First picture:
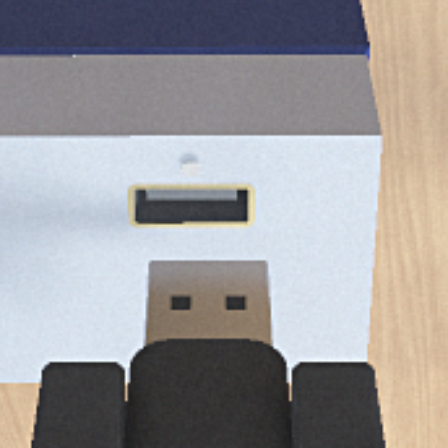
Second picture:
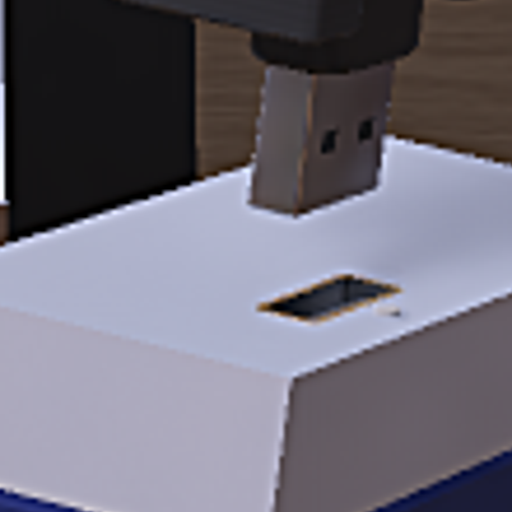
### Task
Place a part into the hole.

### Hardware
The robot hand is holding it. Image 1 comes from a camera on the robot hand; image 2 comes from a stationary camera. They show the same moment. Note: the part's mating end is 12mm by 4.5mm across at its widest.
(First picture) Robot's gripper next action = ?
Move the part 1.8 mm to the left and 1.7 mm toward the viewer. Then guide it straight in.
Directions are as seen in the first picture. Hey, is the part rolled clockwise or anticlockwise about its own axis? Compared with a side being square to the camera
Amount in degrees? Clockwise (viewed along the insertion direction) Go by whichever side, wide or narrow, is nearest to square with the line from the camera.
0°
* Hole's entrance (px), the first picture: x=191, y=205
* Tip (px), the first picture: x=208, y=276
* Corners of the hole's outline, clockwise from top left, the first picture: x=133, y=188, x=249, y=188, x=248, y=222, x=134, y=223
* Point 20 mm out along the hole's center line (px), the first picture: x=188, y=357
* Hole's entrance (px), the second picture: x=330, y=298
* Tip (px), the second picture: x=313, y=198
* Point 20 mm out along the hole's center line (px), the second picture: x=363, y=57
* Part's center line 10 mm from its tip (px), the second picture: x=330, y=77
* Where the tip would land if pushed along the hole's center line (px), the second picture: x=299, y=299
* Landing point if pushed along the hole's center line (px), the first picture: x=208, y=218
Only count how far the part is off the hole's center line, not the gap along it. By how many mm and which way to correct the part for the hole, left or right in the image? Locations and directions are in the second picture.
2.4 mm right
